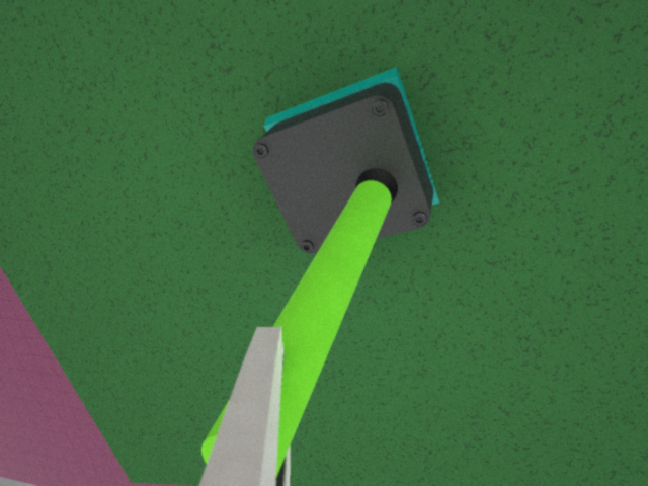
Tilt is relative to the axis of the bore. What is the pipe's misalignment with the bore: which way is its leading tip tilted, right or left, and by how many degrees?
Right, 2.3 degrees

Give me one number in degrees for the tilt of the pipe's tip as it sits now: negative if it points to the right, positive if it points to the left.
-2.3°
